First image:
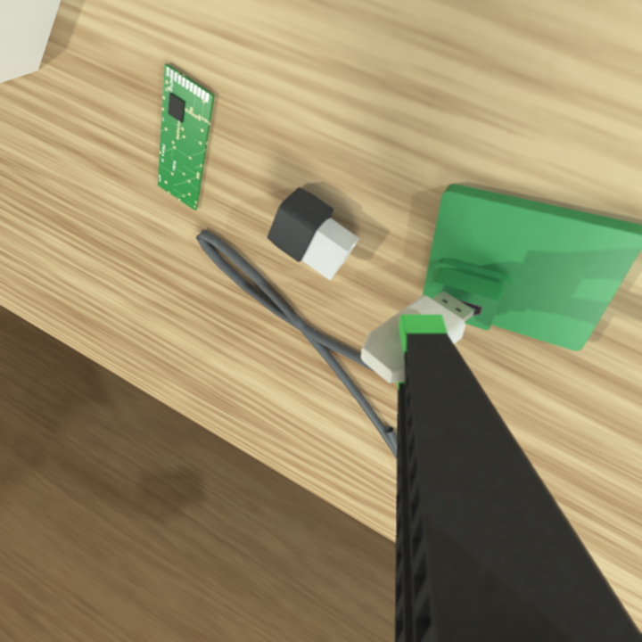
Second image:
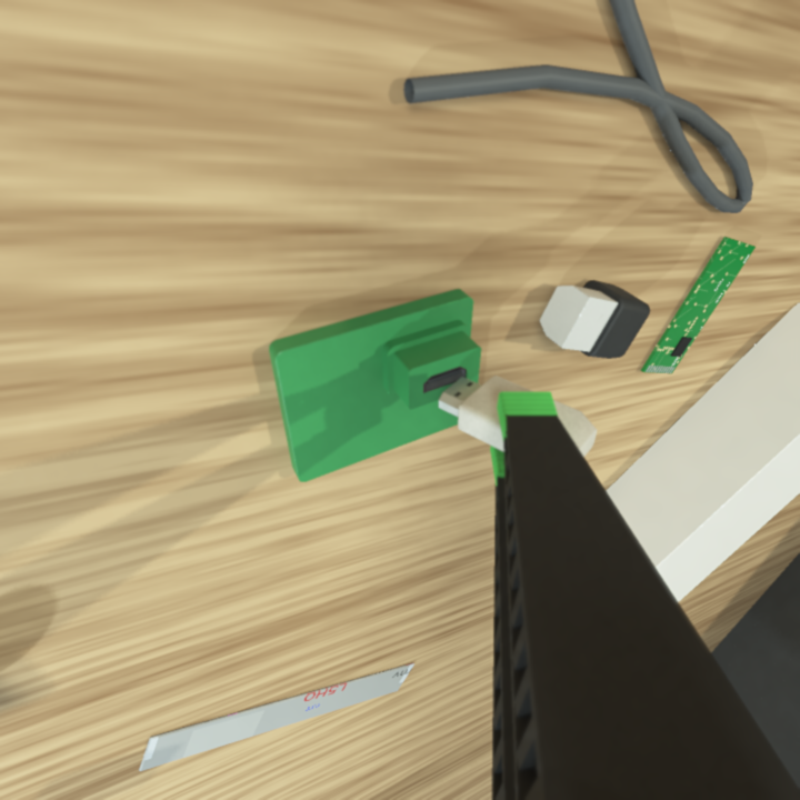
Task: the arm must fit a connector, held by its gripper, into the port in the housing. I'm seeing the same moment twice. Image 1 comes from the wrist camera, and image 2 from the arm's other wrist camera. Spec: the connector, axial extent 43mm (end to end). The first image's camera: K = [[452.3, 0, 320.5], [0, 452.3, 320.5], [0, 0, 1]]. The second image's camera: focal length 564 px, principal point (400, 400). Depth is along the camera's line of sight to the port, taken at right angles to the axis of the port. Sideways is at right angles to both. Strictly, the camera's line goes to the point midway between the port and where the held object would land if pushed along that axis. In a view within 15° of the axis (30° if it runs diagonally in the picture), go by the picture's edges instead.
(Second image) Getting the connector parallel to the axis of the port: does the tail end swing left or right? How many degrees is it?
Left, 20°
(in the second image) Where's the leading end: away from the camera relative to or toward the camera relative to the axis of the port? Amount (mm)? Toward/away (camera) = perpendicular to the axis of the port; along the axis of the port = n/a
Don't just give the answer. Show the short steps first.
The second image: leading end at (452, 389), port at (445, 378)
The first image: leading end at (457, 304), port at (460, 306)
Let g be the gap along the axis, d the offset away from the second image's camera, and s the offset to the right in the second image
s ≈ -0.8 mm
In the second image it looks 4.0 mm out along the axis: 0.75 g + 0.66 d = 4.0
In the first image it looks -0.3 mm out along the axis: 0.66 g - 0.58 d + 0.48 s = -0.3
Solving: g = 2.7 mm, d = 3.0 mm
Final answer: Away, 3.0 mm
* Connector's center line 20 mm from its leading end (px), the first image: (422, 331)
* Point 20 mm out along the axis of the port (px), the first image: (445, 340)
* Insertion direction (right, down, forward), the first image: [0.46, -0.63, 0.63]
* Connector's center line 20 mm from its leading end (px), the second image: (508, 416)
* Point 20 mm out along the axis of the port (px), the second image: (481, 417)
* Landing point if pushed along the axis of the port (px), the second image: (447, 384)
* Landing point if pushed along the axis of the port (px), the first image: (459, 300)
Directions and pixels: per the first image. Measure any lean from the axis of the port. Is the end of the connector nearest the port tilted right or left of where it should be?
right
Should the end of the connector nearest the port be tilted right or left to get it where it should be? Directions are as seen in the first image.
left
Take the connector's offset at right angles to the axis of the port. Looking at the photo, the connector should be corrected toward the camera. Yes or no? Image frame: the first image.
No
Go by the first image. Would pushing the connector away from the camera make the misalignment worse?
No
